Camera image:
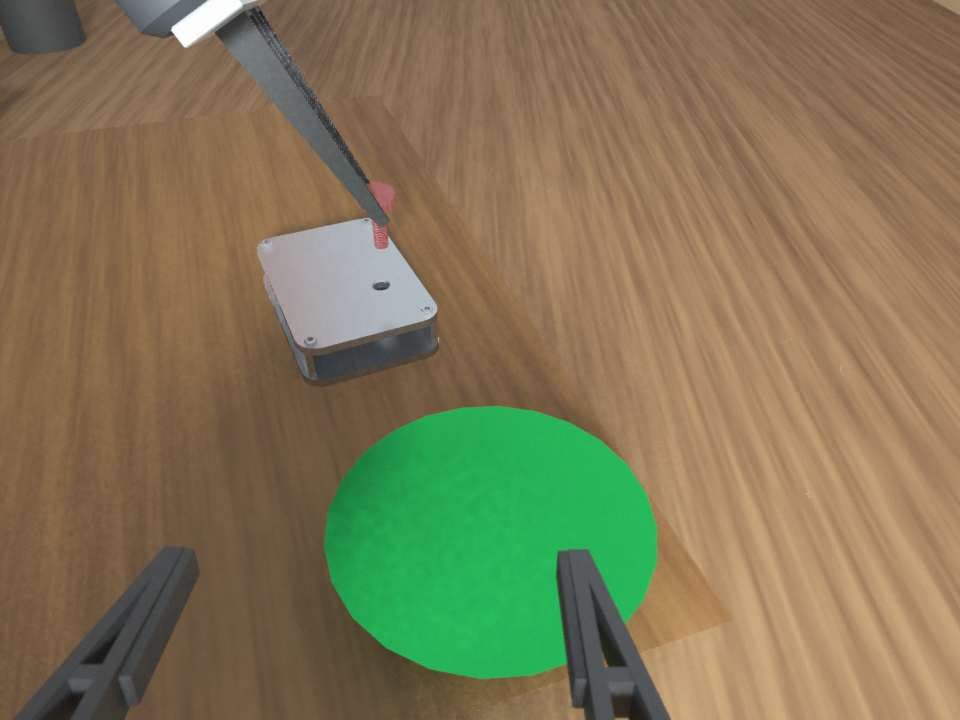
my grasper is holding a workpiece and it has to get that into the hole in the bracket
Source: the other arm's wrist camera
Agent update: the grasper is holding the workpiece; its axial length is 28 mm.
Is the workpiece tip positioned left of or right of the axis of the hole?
right
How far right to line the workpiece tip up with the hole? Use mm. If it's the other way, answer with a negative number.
-1.9
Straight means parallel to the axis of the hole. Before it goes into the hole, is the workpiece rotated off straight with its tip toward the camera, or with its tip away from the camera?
It's rotated with its tip away from the camera.
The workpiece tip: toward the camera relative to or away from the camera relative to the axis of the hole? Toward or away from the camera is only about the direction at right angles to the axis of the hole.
toward
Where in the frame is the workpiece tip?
(381, 244)
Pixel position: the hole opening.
(381, 285)
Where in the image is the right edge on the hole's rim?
(388, 284)
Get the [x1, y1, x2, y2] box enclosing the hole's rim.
[373, 280, 388, 289]
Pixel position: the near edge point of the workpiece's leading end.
(382, 249)
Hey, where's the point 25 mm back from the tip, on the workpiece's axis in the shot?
(376, 200)
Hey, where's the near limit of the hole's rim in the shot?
(381, 289)
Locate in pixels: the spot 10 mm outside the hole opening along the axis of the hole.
(379, 266)
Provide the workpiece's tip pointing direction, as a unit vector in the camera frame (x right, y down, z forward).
[-0.04, 0.57, 0.82]
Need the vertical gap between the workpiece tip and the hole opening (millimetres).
23.3 mm
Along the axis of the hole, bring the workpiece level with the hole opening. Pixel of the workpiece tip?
(386, 291)
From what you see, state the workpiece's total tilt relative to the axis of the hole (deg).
15.6°
